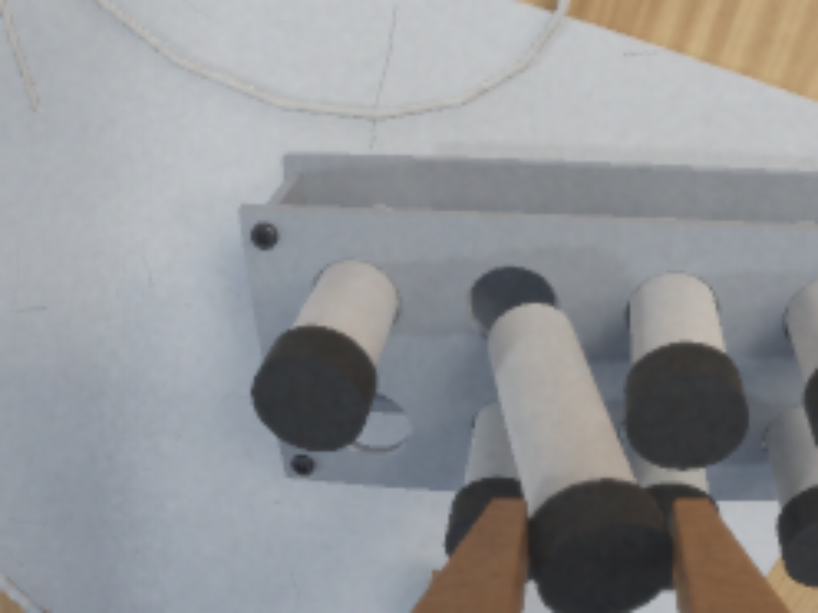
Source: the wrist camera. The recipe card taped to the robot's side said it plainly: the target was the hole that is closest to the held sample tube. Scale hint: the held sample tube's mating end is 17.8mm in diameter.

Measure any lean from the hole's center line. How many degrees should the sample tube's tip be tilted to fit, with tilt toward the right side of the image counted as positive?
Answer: 13.5°

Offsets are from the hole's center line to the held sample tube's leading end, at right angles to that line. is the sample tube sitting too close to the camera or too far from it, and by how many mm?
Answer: too far from the camera, 4 mm

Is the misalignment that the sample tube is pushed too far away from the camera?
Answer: Yes

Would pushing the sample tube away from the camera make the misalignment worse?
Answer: Yes

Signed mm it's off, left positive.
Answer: -5 mm
